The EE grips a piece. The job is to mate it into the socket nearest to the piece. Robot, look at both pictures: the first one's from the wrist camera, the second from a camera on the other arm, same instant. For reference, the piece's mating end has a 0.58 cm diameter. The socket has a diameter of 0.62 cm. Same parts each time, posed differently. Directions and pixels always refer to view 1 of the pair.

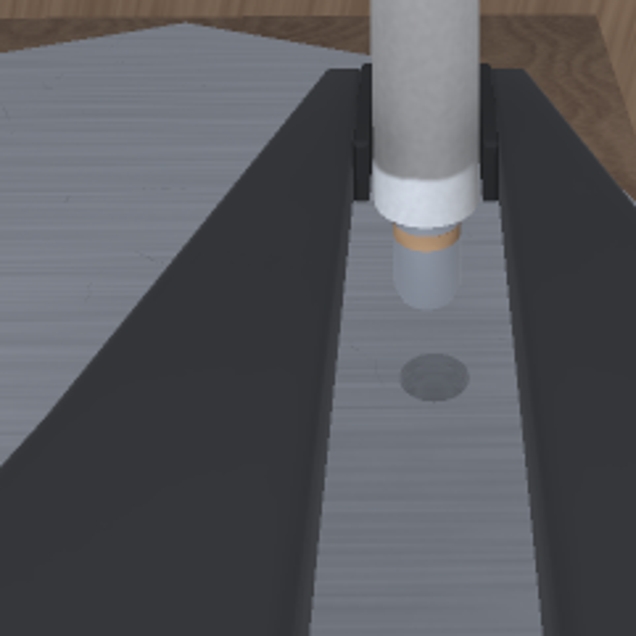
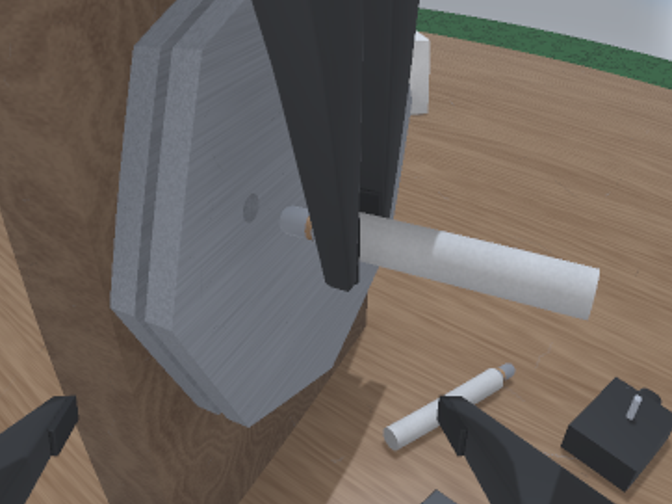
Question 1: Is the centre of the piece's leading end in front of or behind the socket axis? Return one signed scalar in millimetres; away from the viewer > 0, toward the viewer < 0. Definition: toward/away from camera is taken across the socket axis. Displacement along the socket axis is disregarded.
1.0
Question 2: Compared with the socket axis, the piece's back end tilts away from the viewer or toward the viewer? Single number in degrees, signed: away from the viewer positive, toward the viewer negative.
0
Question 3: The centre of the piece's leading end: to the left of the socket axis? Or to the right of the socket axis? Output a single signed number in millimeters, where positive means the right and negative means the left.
-0.6
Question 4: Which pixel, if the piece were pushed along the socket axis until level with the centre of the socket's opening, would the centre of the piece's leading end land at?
(427, 369)

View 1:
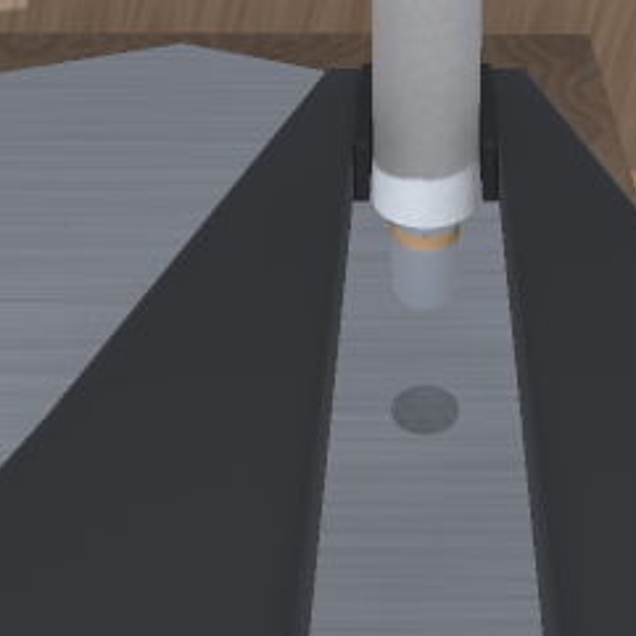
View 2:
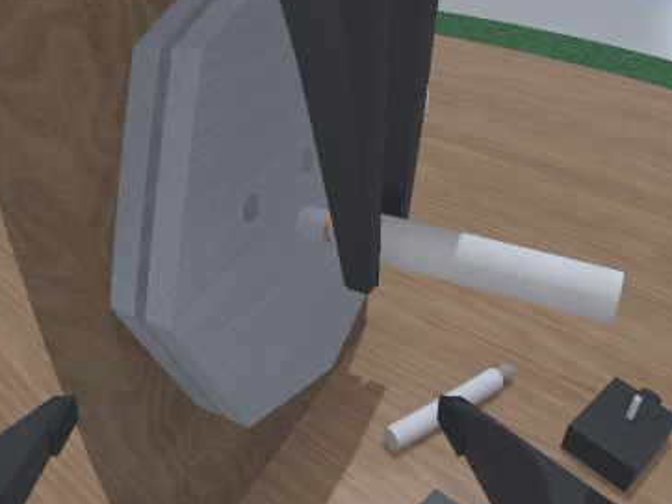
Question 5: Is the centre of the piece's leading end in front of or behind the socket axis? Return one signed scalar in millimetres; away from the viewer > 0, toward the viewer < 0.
0.0
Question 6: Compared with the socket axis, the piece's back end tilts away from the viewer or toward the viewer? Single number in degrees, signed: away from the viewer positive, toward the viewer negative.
0
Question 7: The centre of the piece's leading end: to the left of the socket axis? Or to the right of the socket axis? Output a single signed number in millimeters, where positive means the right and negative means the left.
-0.1
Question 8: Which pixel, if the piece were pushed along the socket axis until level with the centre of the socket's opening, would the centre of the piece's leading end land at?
(424, 409)

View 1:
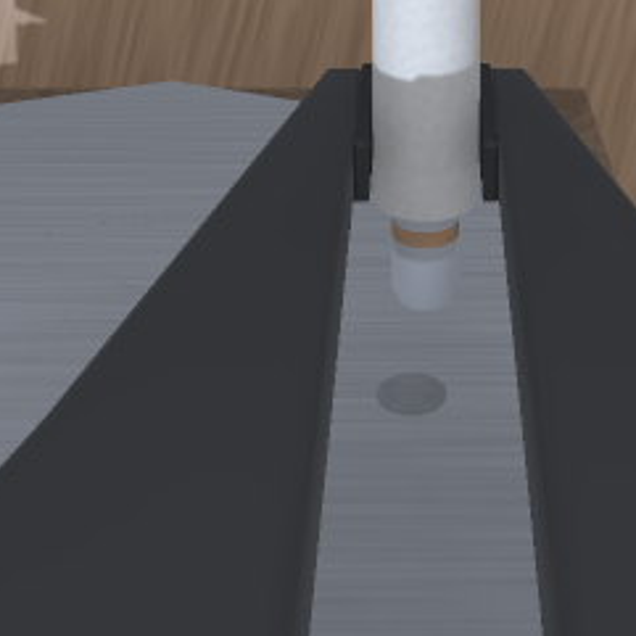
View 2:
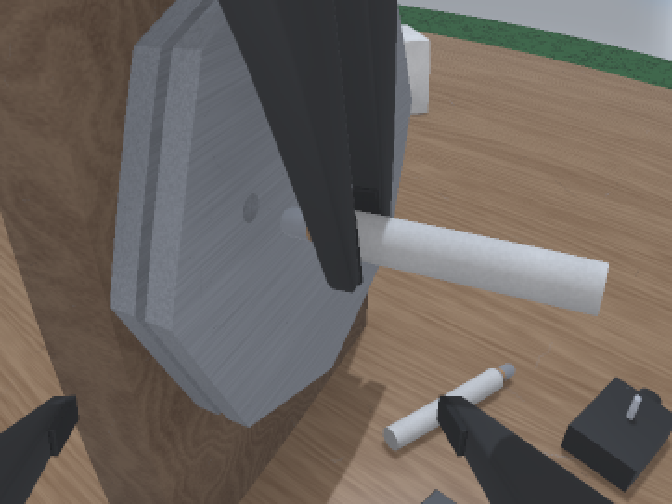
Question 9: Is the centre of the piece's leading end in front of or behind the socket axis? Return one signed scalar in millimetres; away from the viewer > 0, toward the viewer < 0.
0.2
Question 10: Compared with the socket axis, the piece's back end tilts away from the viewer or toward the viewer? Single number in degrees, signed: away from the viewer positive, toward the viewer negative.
-2
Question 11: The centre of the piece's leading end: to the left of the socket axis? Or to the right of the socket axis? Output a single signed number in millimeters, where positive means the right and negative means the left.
1.2
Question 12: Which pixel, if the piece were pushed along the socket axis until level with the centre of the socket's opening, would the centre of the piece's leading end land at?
(425, 392)

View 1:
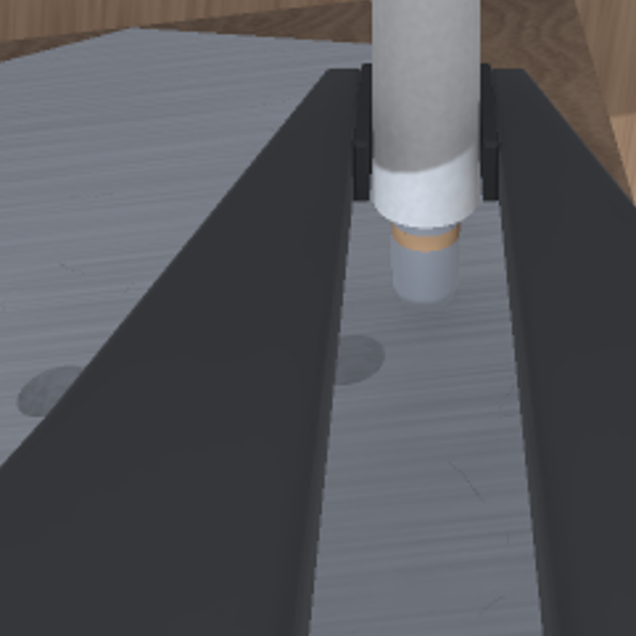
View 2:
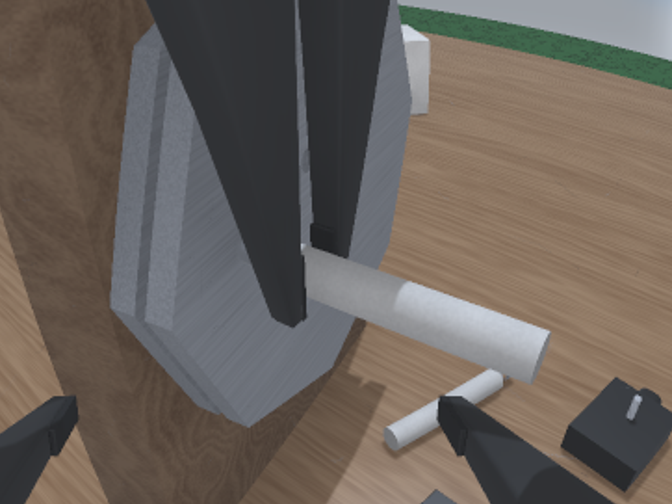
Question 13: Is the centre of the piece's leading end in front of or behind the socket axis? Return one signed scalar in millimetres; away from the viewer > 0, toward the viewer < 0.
4.2
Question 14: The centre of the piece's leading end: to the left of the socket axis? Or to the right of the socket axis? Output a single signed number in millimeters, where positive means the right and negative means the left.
7.3
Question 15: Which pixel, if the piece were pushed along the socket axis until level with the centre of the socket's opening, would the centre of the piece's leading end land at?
(428, 312)
